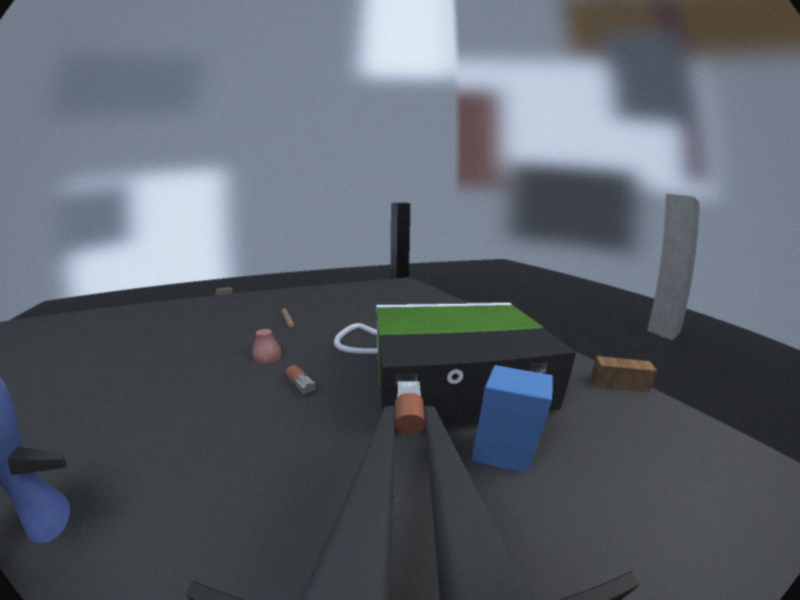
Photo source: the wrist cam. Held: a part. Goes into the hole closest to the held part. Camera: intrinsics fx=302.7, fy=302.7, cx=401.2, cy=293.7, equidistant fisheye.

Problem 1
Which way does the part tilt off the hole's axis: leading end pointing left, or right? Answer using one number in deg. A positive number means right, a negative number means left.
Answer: 6

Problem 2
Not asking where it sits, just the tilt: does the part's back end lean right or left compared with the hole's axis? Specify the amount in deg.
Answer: left, 6°

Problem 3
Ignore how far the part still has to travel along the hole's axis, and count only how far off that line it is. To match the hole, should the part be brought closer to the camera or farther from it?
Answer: Farther

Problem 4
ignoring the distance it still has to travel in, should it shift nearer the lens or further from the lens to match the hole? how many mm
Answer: further from the lens, 2.0 mm

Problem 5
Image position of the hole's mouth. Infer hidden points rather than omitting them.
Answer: (406, 379)

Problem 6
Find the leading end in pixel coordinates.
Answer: (408, 386)

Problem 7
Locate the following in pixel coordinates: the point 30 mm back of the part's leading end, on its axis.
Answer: (409, 420)

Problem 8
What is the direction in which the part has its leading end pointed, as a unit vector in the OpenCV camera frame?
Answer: [0.00, -0.26, 0.96]

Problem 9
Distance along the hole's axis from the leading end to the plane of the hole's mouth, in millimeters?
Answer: 10.9 mm

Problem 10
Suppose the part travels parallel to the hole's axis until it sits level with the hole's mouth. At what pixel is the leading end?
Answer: (406, 376)
